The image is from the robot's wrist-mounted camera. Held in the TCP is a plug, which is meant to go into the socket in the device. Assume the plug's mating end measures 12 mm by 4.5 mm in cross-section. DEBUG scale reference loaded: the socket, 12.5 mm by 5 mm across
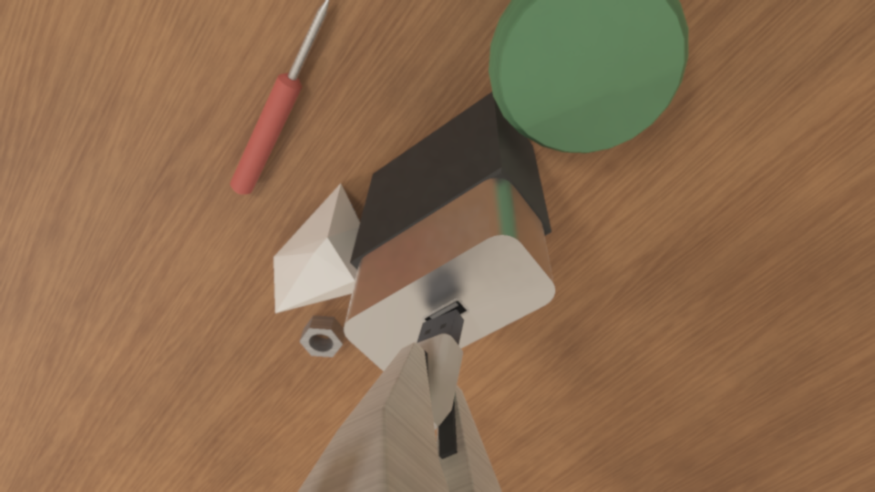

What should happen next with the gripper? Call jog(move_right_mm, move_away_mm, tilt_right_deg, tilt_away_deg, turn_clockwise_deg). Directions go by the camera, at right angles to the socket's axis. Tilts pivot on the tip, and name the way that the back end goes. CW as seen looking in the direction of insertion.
jog(0.6, 1.8, 8, 0, -3)
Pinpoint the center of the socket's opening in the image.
(445, 314)
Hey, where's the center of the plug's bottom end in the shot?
(443, 321)
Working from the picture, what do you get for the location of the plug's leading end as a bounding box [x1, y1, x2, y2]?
[422, 308, 464, 333]
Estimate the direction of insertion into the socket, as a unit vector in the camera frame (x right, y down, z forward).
[0.04, -0.57, 0.82]
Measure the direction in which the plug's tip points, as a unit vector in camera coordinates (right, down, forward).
[0.19, -0.55, 0.81]
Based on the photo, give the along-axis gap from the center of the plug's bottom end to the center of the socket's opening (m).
0.005 m
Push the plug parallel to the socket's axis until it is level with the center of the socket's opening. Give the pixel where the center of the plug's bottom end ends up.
(443, 310)
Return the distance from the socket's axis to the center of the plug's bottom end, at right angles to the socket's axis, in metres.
0.002 m
